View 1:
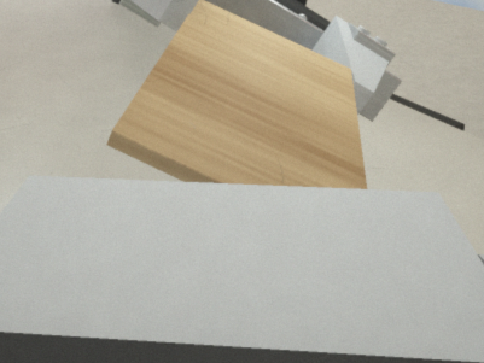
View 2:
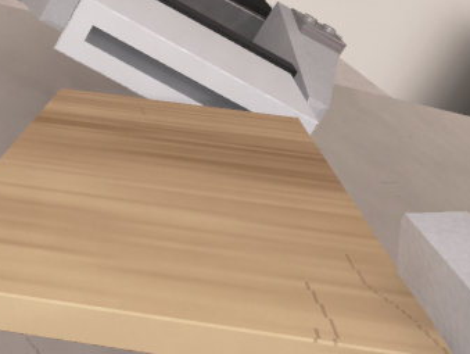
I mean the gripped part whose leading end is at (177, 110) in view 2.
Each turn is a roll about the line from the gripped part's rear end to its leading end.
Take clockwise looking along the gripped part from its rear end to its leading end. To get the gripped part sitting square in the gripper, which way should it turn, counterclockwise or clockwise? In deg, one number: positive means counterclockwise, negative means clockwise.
+8
